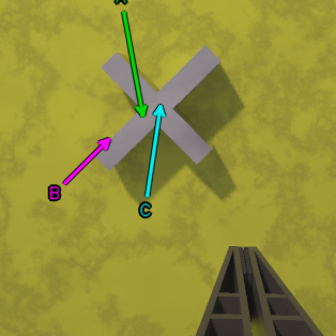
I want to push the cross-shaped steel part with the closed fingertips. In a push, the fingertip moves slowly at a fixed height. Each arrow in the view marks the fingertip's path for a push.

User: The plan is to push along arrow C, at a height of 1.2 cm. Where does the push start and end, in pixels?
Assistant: From (147, 195) to (160, 106)

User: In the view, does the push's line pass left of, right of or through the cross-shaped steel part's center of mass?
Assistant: Through it

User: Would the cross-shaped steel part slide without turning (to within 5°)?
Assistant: Yes.
